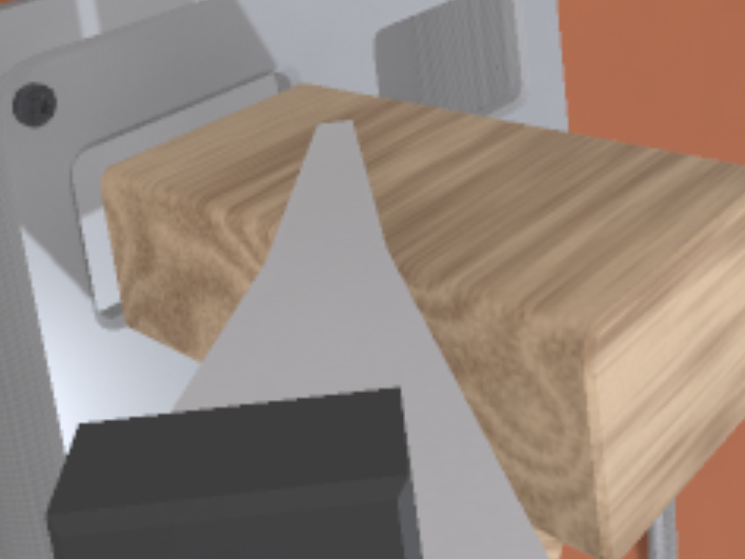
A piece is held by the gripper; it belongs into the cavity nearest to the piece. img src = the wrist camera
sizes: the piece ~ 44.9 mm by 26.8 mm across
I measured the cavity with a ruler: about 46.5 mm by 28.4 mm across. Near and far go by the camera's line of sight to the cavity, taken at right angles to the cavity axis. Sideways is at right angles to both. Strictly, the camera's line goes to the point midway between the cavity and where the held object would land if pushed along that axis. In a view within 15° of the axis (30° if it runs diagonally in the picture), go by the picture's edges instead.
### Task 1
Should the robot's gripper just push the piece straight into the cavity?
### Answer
Not yet. Move the piece 1 mm farther from the camera. Then push it straight in.

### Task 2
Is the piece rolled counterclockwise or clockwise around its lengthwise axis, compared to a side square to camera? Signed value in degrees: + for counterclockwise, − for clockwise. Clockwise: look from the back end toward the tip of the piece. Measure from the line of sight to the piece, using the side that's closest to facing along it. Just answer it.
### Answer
35
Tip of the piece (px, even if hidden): (223, 197)
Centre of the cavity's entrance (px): (206, 189)
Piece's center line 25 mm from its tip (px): (330, 231)
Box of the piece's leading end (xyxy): [99, 83, 325, 327]
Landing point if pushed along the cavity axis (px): (202, 190)
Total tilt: 0°
